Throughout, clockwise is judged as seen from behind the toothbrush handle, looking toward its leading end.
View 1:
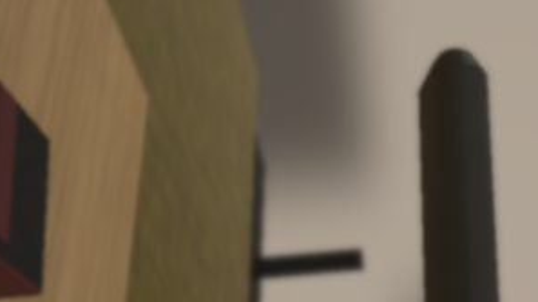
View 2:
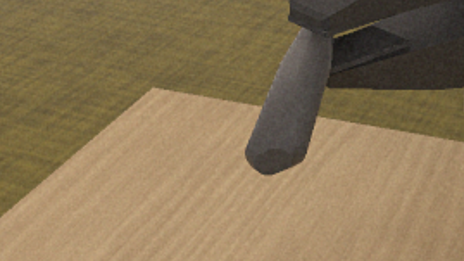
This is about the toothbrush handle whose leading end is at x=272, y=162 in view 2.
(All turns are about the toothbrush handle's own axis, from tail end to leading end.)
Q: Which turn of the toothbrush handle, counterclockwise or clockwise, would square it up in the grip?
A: Counterclockwise
